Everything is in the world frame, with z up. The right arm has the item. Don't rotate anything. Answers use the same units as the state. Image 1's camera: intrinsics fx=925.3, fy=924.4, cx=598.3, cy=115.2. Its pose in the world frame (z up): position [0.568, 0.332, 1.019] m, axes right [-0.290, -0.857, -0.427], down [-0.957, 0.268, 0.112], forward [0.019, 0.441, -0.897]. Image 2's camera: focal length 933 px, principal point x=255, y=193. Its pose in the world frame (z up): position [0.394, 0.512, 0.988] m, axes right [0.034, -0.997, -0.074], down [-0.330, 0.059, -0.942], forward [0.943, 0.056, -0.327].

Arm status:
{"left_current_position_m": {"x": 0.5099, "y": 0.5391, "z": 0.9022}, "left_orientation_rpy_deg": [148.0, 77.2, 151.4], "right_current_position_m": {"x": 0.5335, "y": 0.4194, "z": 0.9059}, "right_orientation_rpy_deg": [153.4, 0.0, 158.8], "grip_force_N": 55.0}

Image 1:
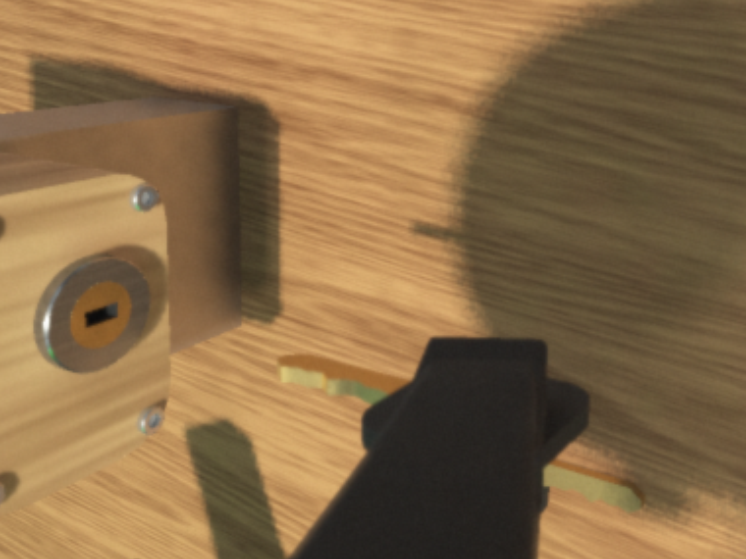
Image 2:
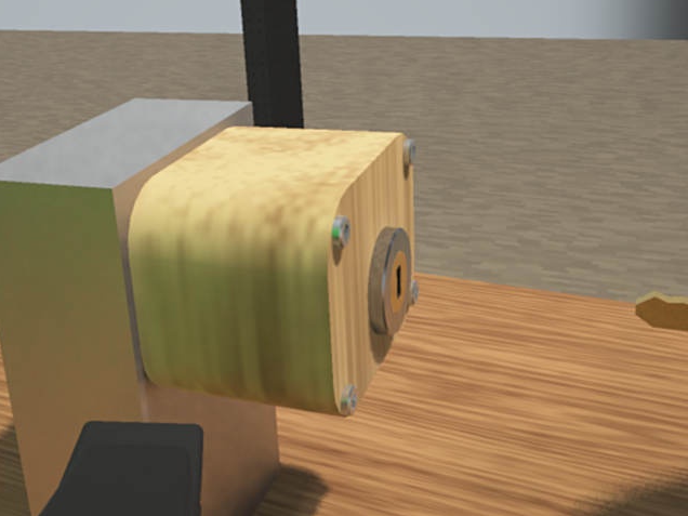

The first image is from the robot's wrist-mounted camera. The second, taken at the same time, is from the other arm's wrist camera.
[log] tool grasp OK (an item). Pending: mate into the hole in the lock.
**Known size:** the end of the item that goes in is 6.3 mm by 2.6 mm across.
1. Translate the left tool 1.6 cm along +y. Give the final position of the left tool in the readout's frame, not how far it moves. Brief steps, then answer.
Now at {"x": 0.5099, "y": 0.5391, "z": 0.9022}
Move by {"x": 0.0000, "y": 0.0160, "z": 0.0000}
x: 0.5099 + 0.0000 = 0.5099
y: 0.5391 + 0.0160 = 0.5551
z: 0.9022 + 0.0000 = 0.9022
Final answer: {"x": 0.5099, "y": 0.5551, "z": 0.9022}

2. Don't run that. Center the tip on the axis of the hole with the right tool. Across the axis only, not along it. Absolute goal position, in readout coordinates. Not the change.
{"x": 0.5336, "y": 0.4194, "z": 0.9059}
